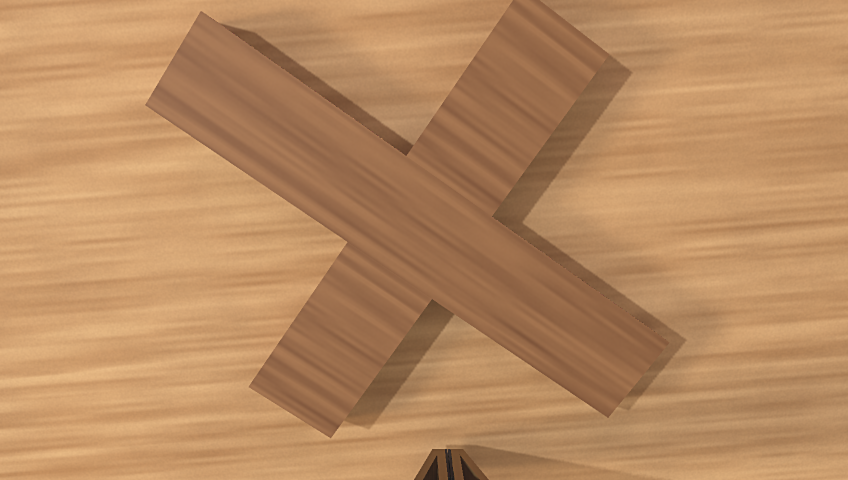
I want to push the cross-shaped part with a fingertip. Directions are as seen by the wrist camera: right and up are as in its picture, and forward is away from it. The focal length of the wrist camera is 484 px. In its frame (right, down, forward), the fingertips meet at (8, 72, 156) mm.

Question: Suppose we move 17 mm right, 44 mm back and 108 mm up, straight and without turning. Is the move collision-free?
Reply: Yes.

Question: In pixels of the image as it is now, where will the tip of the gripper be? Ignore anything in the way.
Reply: (529, 87)

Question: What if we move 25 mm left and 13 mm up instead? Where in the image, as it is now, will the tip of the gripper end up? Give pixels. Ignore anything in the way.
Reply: (370, 424)
